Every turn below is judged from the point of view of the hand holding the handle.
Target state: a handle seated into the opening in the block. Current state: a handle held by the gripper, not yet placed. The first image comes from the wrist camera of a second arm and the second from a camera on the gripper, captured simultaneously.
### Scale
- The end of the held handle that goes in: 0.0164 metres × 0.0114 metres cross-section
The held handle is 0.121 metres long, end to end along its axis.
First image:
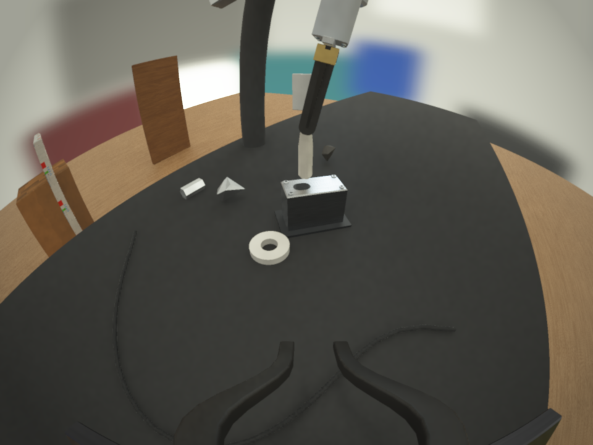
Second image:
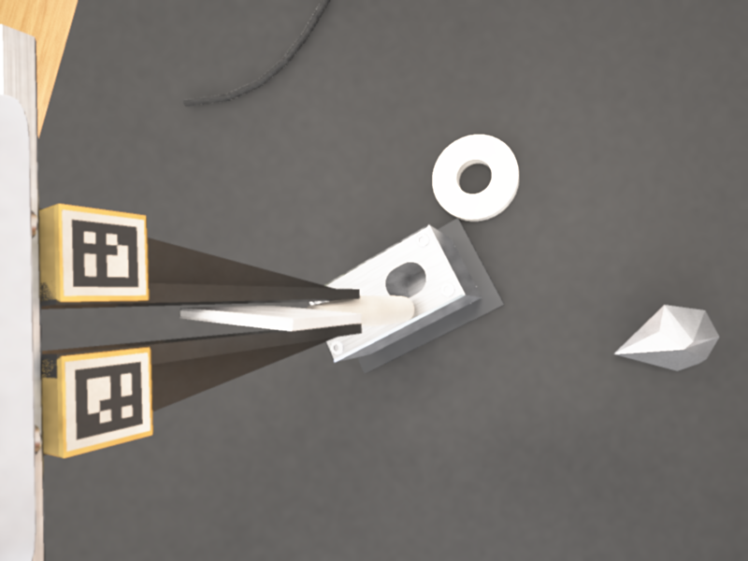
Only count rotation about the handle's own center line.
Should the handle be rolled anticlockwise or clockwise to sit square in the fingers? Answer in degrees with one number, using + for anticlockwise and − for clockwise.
8

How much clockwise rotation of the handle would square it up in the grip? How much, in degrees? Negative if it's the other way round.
-8

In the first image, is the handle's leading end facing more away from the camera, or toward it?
Away
